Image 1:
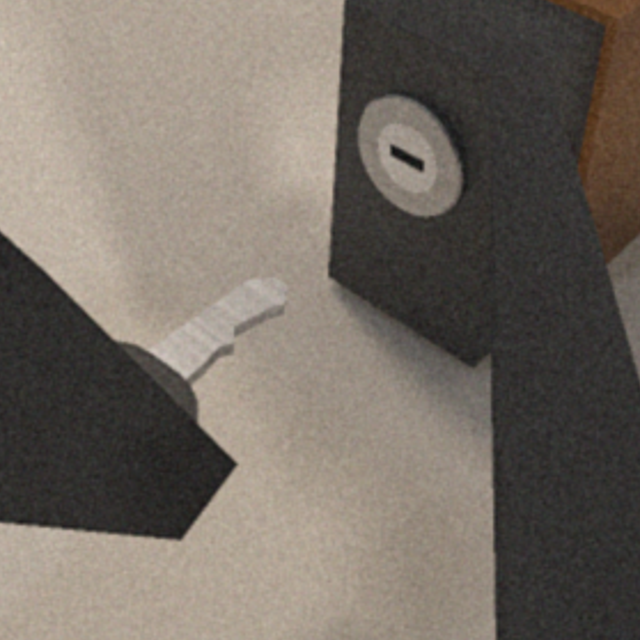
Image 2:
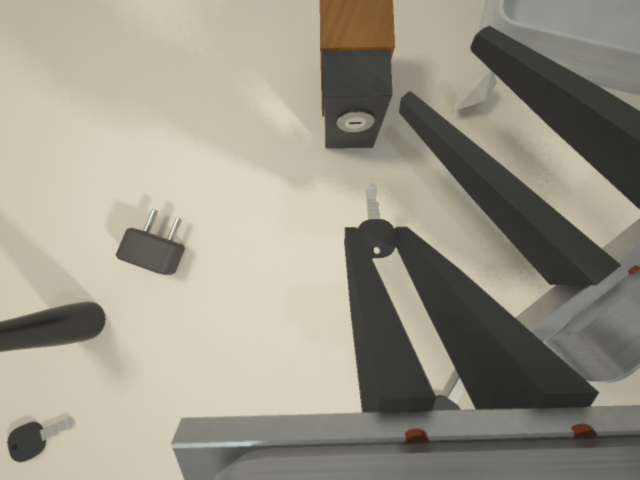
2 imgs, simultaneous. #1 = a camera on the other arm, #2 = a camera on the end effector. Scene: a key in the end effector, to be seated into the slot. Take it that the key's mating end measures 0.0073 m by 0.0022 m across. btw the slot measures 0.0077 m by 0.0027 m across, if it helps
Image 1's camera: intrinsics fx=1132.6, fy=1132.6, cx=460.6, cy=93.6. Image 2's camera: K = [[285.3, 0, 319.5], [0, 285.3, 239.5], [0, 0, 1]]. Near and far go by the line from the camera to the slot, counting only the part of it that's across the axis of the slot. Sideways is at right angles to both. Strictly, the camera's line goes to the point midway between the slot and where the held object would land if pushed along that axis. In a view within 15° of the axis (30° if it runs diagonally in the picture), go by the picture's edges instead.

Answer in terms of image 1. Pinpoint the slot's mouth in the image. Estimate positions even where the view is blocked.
[407, 158]
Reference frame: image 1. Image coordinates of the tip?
[280, 287]
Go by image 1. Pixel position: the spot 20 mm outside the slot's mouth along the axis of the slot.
[328, 208]
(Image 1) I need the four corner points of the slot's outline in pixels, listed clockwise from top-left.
[390, 142], [425, 161], [423, 173], [389, 155]
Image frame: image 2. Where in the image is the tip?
[371, 183]
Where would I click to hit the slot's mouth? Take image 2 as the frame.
[355, 123]
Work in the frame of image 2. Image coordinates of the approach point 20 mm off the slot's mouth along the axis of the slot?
[356, 153]
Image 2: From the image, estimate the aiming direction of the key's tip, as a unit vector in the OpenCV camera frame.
[-0.05, -0.99, 0.13]
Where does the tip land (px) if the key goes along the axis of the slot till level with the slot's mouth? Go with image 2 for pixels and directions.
[369, 121]
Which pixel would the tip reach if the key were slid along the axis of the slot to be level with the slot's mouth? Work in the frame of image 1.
[446, 173]
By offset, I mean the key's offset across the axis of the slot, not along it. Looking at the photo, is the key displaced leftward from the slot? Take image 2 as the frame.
No
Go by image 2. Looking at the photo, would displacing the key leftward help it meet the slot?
Yes
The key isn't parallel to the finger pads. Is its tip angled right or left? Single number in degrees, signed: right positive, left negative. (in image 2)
-2
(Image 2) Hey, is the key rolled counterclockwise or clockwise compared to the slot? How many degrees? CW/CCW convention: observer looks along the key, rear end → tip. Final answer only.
3° clockwise
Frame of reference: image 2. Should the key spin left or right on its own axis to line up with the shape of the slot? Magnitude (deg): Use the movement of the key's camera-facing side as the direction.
3° left
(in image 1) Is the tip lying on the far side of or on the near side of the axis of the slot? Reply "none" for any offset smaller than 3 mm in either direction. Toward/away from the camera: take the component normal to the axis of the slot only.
near side
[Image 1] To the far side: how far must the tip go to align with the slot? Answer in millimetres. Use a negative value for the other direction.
6.3
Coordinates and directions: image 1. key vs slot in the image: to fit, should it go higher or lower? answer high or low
high
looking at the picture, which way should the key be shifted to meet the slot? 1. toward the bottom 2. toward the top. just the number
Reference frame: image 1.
2
